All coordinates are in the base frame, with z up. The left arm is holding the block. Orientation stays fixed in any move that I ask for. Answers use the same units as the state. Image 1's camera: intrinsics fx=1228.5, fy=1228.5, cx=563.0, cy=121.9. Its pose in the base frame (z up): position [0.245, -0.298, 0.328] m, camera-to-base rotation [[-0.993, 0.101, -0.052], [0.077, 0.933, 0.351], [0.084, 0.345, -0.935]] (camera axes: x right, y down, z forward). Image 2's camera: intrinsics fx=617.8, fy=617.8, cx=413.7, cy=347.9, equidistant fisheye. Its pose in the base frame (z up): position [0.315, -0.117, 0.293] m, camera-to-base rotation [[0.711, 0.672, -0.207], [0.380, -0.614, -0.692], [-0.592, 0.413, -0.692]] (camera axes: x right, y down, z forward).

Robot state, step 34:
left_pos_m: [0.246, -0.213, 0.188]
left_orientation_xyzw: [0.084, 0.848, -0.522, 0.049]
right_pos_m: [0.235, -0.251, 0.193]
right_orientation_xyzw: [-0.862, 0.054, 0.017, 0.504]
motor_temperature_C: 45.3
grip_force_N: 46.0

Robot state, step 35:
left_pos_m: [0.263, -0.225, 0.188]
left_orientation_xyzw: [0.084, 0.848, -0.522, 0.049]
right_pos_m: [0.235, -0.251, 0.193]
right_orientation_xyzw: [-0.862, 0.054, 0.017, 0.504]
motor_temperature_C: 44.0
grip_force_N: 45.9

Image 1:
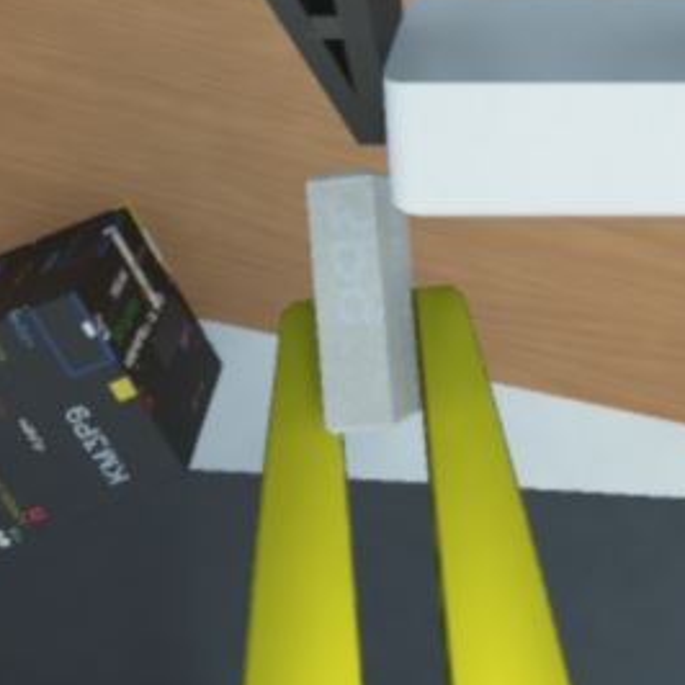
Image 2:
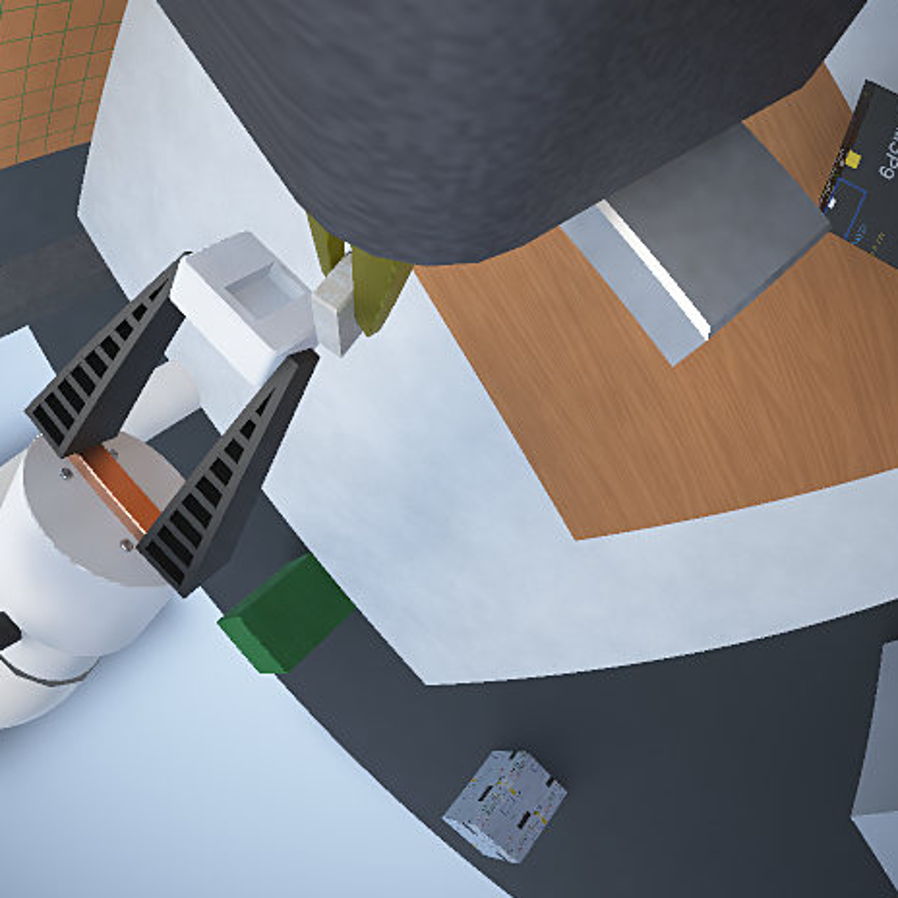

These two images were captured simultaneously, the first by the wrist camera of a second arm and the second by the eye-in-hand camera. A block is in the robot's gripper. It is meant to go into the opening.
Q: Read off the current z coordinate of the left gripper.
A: 0.188

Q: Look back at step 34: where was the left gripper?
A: [0.246, -0.213, 0.188]

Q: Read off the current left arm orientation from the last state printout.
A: [0.084, 0.848, -0.522, 0.049]
